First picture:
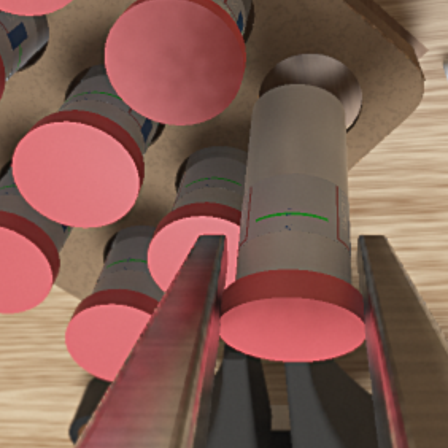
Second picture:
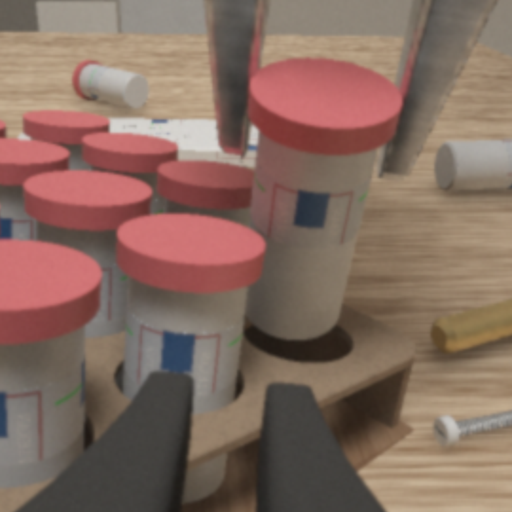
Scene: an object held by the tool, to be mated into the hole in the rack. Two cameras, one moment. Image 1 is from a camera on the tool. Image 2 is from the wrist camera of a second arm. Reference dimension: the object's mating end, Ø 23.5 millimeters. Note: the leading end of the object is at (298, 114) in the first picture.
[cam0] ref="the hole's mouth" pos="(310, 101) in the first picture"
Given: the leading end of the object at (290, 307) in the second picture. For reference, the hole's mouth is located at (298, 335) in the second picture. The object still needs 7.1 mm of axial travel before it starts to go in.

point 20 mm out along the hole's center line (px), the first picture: (309, 141)
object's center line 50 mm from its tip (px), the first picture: (292, 303)
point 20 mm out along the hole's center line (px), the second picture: (310, 259)
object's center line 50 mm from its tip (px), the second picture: (321, 118)
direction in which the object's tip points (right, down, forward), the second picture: [-0.06, 0.73, 0.69]
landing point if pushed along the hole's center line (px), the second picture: (286, 333)
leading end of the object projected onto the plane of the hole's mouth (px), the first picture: (299, 101)

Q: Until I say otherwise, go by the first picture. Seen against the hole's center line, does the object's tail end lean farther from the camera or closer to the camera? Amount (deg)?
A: farther, 19.1°

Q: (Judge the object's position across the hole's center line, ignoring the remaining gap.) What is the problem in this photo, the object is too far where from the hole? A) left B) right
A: A

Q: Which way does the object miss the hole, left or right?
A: left
